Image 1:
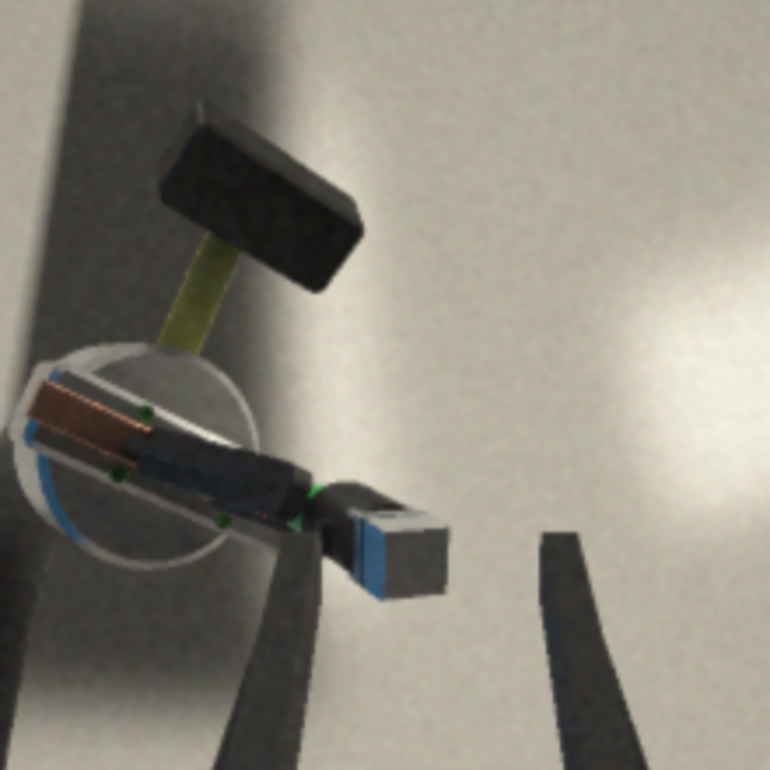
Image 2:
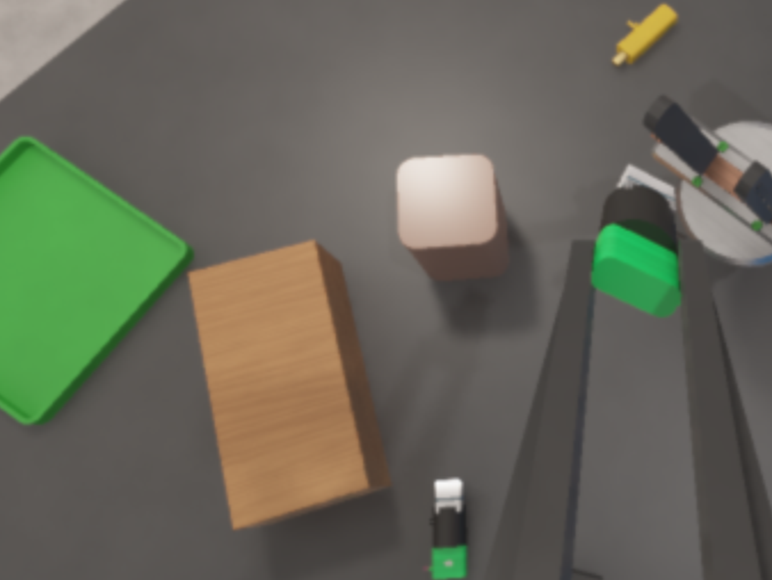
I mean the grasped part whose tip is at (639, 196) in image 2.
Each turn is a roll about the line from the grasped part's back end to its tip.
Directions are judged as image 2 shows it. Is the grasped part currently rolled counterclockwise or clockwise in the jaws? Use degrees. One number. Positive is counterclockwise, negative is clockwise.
-28

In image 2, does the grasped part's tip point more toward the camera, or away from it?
Away

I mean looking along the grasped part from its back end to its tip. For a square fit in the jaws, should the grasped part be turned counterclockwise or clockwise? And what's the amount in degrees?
Counterclockwise, 28°
